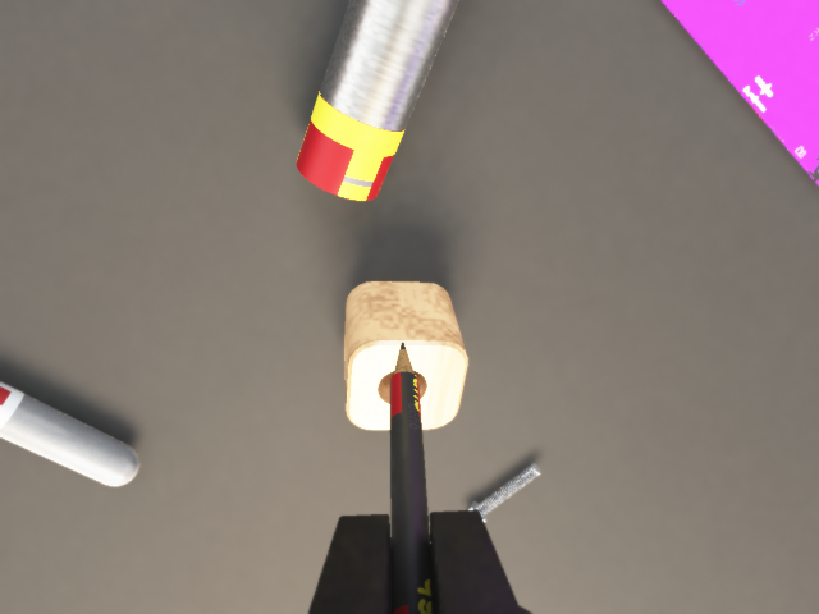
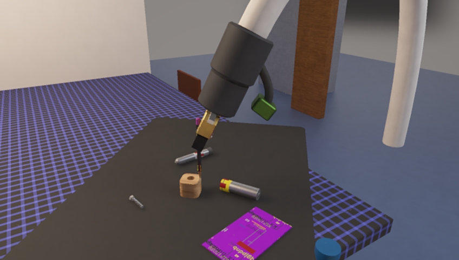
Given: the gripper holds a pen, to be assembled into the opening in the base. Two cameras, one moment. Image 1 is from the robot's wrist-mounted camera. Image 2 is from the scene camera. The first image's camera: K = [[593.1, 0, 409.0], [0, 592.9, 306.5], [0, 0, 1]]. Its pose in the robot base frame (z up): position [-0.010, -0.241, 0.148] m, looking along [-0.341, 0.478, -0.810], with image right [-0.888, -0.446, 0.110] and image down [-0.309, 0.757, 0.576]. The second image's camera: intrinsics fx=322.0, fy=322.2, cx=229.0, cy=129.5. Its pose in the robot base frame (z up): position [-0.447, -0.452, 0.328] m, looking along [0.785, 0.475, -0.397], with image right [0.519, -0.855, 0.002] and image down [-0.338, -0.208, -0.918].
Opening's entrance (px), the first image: (402, 388)
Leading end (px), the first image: (402, 343)
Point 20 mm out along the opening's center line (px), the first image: (410, 443)
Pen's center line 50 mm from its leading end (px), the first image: (409, 511)
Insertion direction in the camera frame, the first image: [-0.11, -0.58, 0.81]
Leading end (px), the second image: (199, 178)
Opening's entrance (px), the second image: (190, 178)
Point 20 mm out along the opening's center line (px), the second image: (190, 168)
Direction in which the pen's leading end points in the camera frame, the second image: [0.00, 0.95, 0.33]
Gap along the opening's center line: 0 mm
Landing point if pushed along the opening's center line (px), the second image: (199, 178)
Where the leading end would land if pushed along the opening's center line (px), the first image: (402, 342)
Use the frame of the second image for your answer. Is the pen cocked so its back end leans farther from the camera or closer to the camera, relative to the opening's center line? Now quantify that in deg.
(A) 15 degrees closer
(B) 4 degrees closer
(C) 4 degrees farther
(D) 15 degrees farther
C
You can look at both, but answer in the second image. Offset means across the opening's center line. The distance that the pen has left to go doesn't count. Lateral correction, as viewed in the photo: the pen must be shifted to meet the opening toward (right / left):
Left
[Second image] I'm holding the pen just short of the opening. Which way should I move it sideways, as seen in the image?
Left.
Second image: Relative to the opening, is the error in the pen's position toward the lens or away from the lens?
Toward the lens
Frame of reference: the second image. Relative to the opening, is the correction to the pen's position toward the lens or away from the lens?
Away from the lens
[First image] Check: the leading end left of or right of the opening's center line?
Right
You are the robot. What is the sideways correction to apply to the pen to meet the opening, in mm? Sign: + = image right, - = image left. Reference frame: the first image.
-2 mm
